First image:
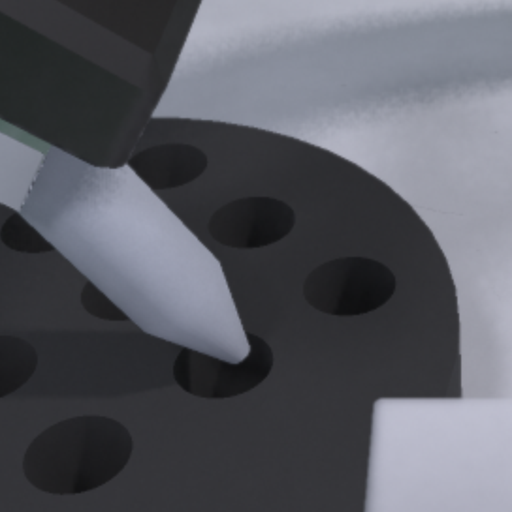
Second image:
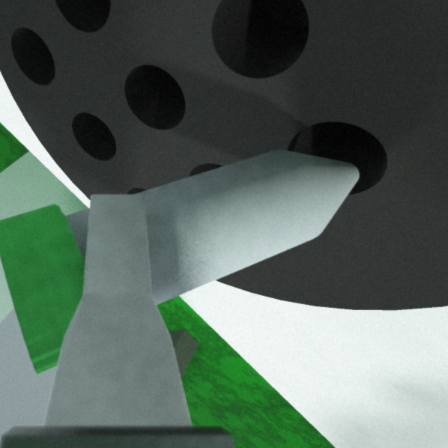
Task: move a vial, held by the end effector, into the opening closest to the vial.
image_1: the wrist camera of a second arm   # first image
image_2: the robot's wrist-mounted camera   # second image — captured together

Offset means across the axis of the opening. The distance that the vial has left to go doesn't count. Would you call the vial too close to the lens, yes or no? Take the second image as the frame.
No

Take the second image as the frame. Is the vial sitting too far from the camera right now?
Yes

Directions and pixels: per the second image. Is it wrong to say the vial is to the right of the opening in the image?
No

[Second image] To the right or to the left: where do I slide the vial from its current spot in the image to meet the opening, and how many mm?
To the left, 5.4 mm

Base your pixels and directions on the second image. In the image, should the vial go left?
Yes

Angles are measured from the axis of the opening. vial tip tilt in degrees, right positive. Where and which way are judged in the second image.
30.5

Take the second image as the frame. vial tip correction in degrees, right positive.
-30.5

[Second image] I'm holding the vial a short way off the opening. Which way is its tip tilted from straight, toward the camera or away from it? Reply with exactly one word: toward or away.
away
